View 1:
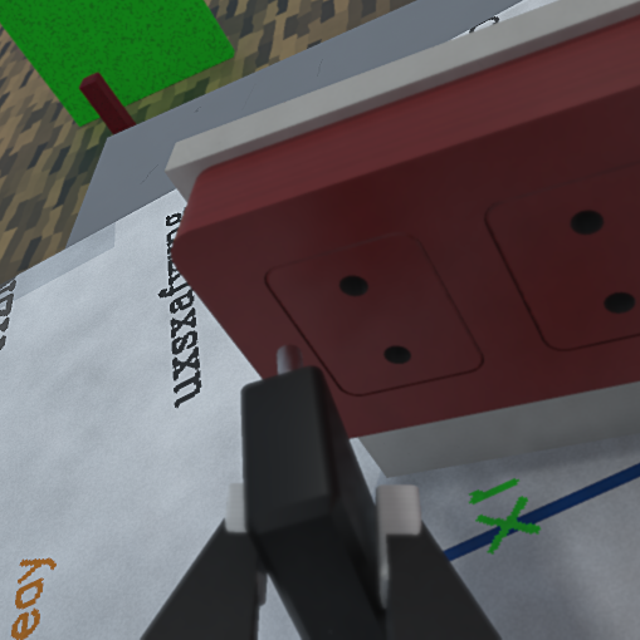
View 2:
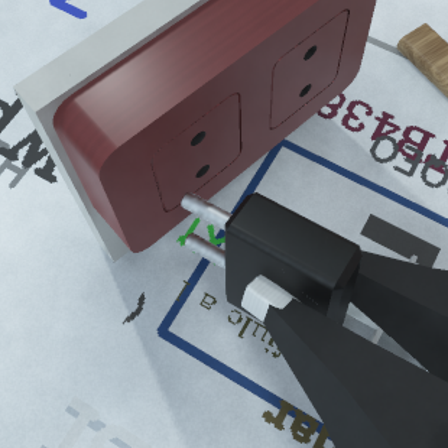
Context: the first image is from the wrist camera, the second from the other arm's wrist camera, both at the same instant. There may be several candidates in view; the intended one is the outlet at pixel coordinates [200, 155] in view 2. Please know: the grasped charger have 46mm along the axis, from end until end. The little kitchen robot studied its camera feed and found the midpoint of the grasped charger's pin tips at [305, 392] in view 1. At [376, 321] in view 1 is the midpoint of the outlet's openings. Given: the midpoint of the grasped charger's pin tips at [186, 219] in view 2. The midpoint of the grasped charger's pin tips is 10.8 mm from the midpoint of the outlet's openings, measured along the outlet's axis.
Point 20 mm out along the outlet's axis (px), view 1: [366, 408]
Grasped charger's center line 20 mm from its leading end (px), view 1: [315, 470]
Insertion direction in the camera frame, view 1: [0.14, -0.68, 0.72]
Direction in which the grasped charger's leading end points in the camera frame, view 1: [-0.07, -0.52, 0.85]
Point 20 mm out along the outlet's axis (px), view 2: [249, 205]
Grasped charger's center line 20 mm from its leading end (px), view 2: [250, 255]
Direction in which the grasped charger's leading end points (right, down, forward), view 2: [-0.84, -0.41, 0.34]
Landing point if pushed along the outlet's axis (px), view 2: [160, 191]
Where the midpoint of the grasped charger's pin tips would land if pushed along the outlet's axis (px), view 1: [313, 348]
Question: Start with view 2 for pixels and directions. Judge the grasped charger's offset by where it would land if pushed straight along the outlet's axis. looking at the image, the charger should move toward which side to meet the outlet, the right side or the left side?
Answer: the right side
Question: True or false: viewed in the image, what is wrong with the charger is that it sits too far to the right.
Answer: False
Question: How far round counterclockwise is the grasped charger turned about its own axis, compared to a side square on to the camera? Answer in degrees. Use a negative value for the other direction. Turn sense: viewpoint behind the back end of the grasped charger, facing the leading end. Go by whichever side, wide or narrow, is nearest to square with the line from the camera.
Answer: -27
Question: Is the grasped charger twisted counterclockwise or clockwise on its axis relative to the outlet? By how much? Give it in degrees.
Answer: Clockwise, 10 degrees
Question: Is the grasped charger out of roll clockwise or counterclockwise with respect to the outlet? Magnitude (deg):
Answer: Clockwise, 10 degrees
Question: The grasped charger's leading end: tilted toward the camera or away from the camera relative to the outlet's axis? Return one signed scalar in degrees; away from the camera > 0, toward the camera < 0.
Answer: 1
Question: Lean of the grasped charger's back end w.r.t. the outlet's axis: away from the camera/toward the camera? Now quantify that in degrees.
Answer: Toward, 1 degree
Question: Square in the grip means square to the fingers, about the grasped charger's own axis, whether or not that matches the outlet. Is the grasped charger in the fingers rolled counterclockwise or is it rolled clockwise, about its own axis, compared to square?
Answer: Counterclockwise
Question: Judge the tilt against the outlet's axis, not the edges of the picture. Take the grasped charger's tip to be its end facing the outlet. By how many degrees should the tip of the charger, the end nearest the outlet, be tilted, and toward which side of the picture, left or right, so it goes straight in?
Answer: 17° to the right
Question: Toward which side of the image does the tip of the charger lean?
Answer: Left
